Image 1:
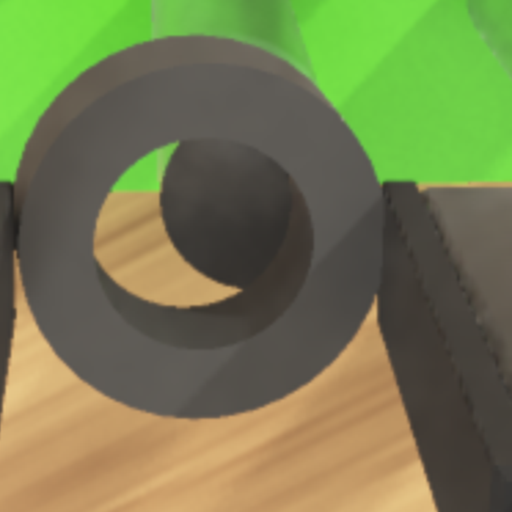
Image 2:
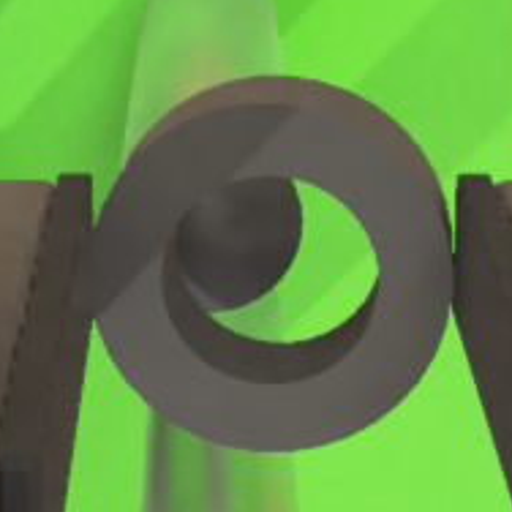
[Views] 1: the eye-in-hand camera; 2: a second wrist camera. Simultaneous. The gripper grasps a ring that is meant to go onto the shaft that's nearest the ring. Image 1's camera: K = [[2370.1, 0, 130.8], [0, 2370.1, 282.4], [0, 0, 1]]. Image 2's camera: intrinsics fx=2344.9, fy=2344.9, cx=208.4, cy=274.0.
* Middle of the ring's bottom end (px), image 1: (187, 207)
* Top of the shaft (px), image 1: (255, 198)
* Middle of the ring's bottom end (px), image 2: (278, 244)
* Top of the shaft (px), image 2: (208, 223)
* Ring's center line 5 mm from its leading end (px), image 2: (272, 269)
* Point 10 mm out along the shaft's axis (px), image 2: (208, 275)
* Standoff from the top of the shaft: 3 mm
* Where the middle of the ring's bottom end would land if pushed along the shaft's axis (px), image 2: (277, 228)
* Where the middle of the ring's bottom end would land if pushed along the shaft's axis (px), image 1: (186, 192)
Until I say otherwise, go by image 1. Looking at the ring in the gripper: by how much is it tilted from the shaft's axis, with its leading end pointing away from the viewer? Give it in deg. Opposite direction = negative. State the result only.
-1.3
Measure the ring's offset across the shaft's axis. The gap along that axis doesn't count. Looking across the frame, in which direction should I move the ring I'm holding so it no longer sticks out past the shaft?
To the right.
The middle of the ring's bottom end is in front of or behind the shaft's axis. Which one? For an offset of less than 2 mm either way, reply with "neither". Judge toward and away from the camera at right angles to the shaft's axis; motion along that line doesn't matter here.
neither
